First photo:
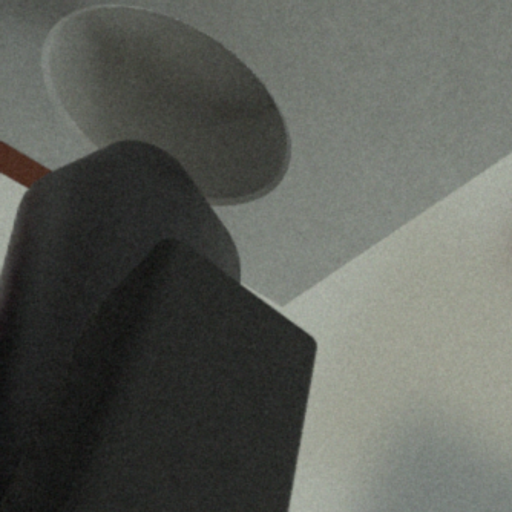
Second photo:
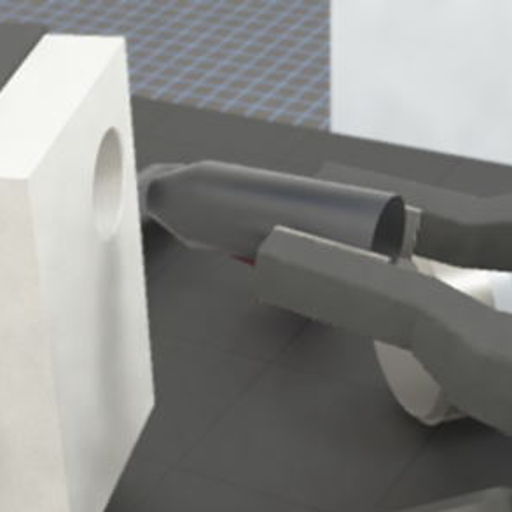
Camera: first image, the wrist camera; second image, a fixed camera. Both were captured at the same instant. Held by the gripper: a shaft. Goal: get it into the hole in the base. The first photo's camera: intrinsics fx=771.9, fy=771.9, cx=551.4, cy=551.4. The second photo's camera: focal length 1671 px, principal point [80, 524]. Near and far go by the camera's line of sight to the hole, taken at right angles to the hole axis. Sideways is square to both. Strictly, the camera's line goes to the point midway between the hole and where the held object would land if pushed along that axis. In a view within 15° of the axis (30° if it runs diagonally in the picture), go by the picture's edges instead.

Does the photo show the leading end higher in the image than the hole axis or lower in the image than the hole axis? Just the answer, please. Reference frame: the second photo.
Lower
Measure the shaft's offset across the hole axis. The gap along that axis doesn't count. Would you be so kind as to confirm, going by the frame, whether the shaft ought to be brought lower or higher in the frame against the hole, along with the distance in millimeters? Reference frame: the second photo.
Higher, 1.5 mm
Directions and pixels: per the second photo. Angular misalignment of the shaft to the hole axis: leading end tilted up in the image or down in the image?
Up
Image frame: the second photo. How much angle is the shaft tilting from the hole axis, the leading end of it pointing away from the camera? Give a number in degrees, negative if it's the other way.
12
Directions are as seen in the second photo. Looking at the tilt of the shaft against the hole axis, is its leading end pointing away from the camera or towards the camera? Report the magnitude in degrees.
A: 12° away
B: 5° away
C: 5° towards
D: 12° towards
A
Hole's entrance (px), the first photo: [173, 119]
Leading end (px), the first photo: [145, 180]
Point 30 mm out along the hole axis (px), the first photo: [97, 408]
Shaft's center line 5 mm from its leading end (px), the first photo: [139, 219]
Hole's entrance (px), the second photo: [109, 184]
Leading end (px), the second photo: [155, 195]
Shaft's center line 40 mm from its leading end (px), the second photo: [361, 235]
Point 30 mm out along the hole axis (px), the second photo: [272, 194]
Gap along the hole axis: 8.8 mm
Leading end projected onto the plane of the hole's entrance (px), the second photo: [108, 192]
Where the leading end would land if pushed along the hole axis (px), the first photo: [165, 104]
